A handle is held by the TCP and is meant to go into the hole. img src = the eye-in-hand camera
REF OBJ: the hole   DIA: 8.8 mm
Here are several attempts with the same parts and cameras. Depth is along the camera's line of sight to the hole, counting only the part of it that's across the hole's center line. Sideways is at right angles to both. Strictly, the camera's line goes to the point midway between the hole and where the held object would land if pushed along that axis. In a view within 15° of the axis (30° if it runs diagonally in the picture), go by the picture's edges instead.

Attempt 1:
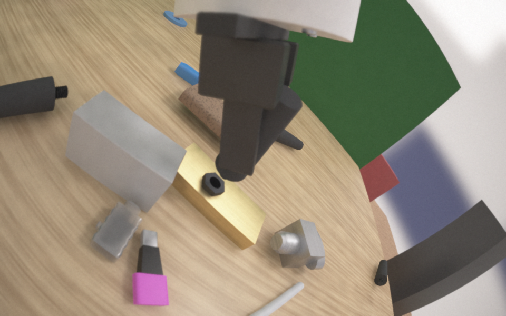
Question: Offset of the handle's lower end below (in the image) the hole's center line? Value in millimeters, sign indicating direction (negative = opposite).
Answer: 0.3

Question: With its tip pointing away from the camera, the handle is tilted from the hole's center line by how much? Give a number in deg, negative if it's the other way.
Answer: 17

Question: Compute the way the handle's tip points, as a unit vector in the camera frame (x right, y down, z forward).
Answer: [-0.46, 0.52, 0.72]

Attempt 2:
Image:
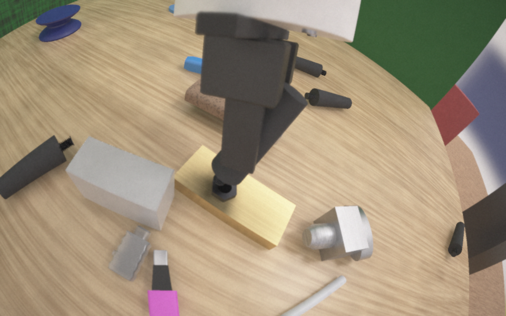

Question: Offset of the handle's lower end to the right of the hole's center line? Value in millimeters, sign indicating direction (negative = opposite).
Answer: -4.7

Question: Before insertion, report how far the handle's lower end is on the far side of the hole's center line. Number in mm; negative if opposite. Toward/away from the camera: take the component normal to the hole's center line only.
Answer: 0.3

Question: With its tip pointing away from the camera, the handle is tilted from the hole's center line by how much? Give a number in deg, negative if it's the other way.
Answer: -14

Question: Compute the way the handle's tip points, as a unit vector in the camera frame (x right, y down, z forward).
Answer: [-0.57, 0.61, 0.55]

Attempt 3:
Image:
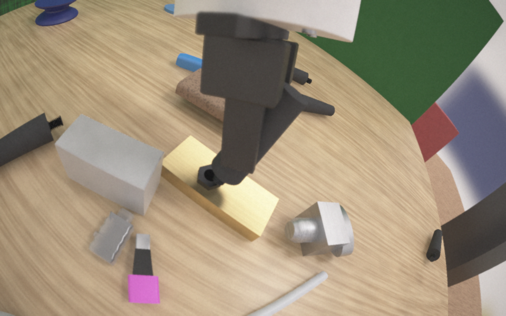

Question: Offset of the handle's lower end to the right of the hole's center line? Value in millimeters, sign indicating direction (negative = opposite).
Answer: 5.6

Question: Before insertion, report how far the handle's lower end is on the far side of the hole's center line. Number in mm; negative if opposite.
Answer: -3.1

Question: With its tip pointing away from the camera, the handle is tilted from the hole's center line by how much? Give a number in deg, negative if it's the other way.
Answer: -10

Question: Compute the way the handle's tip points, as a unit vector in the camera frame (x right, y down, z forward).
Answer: [-0.57, 0.61, 0.55]

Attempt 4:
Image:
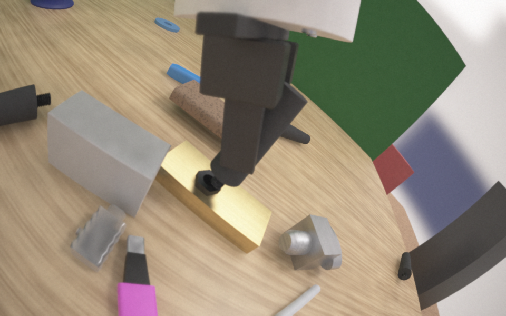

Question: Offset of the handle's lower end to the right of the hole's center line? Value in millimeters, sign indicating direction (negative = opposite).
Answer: 4.2

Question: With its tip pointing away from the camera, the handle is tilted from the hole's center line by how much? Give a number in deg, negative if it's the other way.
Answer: -3

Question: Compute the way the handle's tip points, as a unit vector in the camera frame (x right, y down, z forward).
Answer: [-0.60, 0.66, 0.45]

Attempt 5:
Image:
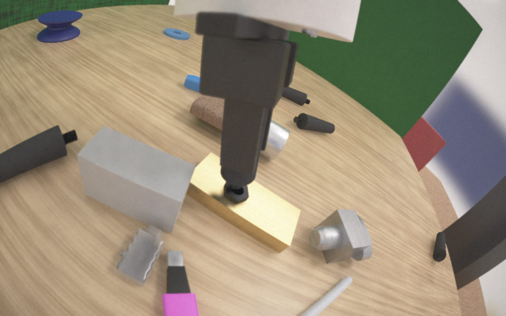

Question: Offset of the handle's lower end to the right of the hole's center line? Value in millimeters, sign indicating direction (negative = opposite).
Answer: -2.5

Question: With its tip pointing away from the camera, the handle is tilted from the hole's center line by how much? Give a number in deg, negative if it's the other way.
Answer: 6

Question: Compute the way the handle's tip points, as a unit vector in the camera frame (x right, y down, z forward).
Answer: [-0.18, 0.73, 0.66]

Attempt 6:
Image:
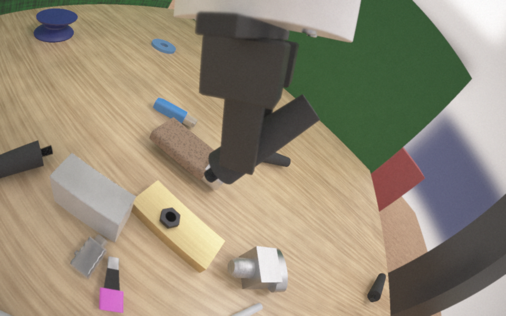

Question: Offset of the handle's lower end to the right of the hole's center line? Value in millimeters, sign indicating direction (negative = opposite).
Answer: 4.2

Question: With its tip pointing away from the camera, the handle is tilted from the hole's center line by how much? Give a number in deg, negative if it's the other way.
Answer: -9

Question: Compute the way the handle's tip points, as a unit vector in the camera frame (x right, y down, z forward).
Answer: [-0.78, 0.51, 0.37]
